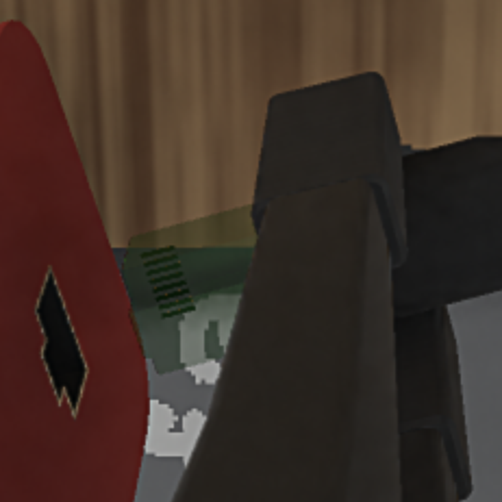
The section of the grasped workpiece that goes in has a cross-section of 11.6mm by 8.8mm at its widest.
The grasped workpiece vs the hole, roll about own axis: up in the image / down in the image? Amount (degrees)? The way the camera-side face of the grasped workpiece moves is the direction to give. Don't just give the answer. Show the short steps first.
Across its tip, its midline runs from (124, 253) to (160, 356)
Matched to the hole, that would run from (123, 255) to (160, 354)
So it's rolled about 3° up in the image
Answer: Up, 3°
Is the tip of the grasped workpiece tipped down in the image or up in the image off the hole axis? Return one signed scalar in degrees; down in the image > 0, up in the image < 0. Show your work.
Tip at (142, 305)
30 mm back along its center line: (437, 226)
If it were straight, that would be at (439, 235)
The difference has a component of 9.7 px up in the image
At about 10.69 px/mm, that's 9.7 / 10.69 = 0.9 mm
Its back end leans asin(0.9 / 30) = 2° that way, so its tip points down in the image
Answer: 2
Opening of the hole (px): (61, 341)
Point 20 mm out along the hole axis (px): (258, 295)
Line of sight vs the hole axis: 71°
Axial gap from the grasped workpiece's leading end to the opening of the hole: 8.5 mm
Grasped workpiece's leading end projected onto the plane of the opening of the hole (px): (60, 324)
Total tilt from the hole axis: 2°
